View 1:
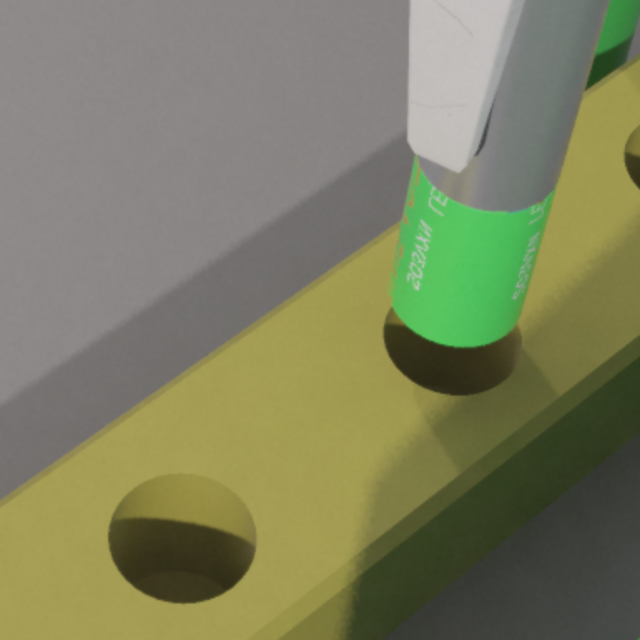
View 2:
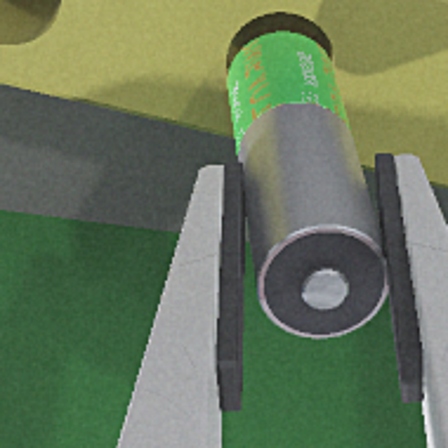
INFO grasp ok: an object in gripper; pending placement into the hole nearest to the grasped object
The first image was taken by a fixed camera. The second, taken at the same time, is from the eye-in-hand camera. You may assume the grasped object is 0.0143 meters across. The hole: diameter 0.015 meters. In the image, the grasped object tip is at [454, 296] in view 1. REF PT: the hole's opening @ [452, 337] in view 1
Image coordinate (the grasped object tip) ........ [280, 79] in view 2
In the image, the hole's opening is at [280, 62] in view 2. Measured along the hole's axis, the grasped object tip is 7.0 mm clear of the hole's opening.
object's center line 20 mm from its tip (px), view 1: [487, 166]
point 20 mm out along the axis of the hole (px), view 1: [477, 223]
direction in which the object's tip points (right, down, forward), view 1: [-0.07, 0.67, 0.74]
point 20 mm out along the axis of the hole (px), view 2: [281, 130]
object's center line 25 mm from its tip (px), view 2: [299, 169]
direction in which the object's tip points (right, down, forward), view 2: [-0.08, -0.48, 0.87]
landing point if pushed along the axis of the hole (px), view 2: [280, 57]
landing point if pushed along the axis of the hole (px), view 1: [446, 334]

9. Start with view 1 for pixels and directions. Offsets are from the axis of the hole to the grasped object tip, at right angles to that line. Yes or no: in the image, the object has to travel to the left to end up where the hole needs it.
No

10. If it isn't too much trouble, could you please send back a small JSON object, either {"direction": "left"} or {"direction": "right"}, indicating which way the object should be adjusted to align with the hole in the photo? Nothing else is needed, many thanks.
{"direction": "right"}

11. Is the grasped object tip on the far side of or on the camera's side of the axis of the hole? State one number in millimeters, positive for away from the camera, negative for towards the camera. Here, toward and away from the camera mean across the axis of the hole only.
0.2

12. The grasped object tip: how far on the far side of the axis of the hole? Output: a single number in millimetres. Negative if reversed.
0.2

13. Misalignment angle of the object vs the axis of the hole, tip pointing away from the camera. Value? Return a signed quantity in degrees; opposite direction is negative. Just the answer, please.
-5

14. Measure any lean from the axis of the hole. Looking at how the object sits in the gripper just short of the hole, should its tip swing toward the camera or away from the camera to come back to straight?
Its tip should swing 5° away from the camera.

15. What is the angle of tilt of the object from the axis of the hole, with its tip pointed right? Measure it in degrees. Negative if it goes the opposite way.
-1

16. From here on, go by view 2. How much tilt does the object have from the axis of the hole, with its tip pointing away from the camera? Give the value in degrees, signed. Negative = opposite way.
0

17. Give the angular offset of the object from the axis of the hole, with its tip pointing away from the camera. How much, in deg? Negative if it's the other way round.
0
